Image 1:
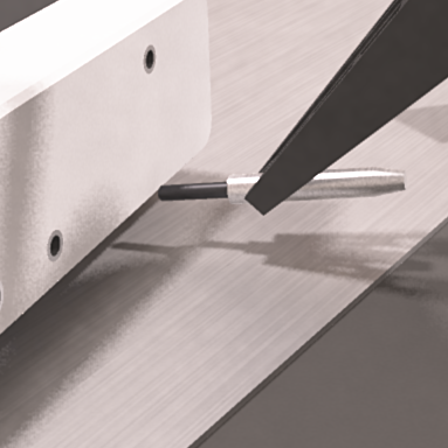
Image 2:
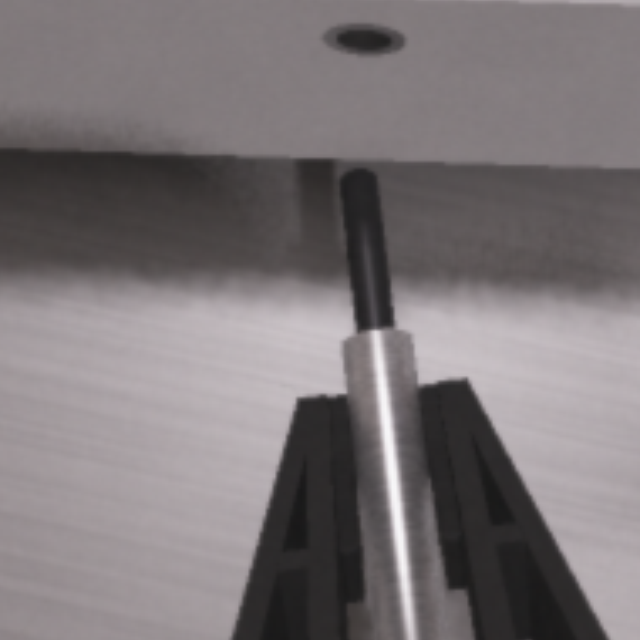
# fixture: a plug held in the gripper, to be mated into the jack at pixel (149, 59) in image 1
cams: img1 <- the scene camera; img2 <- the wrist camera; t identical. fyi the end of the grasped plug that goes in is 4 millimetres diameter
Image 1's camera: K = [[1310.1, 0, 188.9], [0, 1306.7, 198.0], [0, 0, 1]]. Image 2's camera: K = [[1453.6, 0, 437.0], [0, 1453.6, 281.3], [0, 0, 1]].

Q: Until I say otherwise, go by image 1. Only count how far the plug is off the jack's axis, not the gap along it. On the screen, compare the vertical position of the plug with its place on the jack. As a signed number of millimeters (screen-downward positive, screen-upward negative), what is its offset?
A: +31.5 mm

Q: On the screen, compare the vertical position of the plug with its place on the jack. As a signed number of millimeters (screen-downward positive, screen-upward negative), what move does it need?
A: -31.5 mm

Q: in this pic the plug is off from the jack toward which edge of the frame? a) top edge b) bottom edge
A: b

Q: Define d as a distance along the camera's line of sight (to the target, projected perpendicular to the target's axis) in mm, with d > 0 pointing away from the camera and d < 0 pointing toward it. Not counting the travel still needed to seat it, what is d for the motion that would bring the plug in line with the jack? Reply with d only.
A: -11.0

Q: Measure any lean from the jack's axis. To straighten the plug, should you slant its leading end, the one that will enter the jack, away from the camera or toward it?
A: away

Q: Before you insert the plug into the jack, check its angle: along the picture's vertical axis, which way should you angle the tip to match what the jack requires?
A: Up

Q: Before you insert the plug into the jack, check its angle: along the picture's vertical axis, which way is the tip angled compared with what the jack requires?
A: Down
